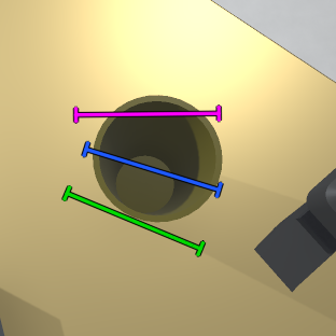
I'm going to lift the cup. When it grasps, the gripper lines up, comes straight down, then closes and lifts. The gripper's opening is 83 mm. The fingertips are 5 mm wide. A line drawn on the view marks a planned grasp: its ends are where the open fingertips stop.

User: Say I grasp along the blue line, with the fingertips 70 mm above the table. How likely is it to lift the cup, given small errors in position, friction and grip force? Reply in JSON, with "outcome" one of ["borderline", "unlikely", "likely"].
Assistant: {"outcome": "likely"}
